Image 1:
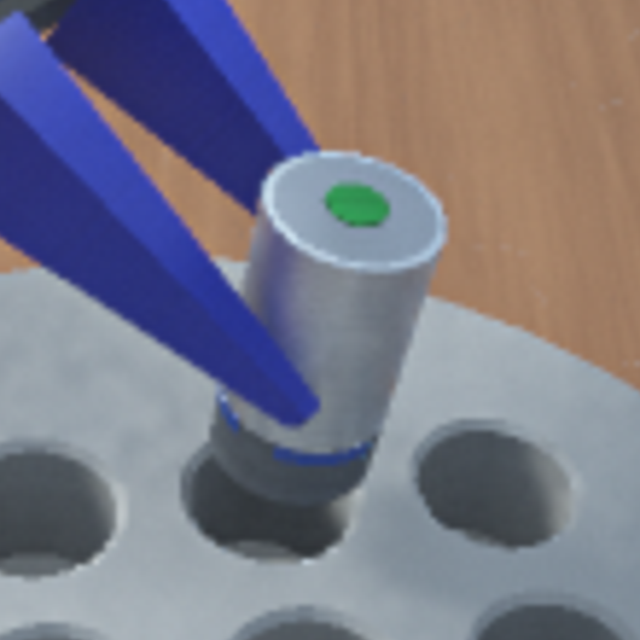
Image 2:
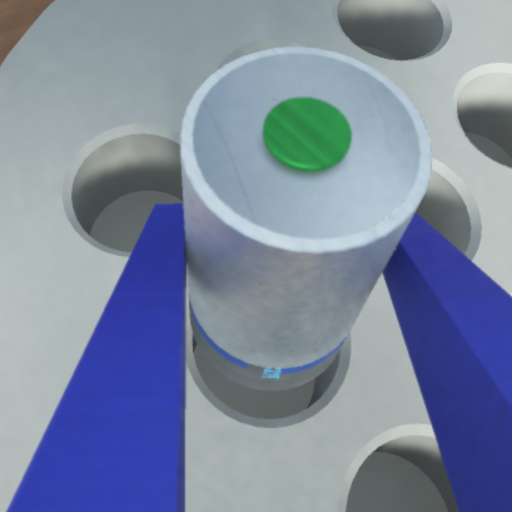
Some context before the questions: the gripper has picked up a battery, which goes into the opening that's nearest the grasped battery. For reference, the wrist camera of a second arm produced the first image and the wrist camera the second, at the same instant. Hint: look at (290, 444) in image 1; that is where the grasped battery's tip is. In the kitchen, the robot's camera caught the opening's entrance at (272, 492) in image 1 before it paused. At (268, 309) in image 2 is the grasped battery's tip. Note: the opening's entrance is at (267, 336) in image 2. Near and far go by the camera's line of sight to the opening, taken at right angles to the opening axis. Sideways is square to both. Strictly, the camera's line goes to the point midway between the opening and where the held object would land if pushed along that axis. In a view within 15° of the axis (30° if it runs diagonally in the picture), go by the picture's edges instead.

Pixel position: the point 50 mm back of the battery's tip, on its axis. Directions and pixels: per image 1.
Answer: (342, 255)
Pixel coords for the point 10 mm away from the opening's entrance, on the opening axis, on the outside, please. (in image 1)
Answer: (277, 459)
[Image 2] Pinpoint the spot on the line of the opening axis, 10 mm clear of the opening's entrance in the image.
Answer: (273, 323)
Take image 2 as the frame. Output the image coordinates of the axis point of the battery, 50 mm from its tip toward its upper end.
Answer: (296, 181)
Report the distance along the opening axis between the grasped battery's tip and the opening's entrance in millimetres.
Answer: 14 mm
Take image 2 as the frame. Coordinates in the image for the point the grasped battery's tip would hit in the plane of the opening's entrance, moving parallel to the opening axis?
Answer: (261, 328)
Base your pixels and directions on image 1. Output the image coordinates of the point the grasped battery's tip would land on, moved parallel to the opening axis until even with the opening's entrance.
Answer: (282, 492)
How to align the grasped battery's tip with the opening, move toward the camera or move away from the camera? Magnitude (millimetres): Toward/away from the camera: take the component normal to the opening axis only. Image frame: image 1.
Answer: toward, 1 mm
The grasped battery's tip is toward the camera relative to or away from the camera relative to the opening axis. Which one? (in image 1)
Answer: away
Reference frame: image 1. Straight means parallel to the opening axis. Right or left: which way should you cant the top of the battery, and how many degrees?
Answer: Left, 4 degrees
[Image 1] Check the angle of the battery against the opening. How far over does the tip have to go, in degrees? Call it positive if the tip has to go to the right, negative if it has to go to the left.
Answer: +4°
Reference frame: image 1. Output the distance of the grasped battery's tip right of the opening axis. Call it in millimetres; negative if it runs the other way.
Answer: 2
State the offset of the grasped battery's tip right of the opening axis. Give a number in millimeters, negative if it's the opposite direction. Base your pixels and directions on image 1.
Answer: 2
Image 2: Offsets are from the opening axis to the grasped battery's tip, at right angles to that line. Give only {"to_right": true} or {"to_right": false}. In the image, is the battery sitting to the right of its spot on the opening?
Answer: {"to_right": false}
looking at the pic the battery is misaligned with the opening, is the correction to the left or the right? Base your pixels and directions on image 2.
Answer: to the right
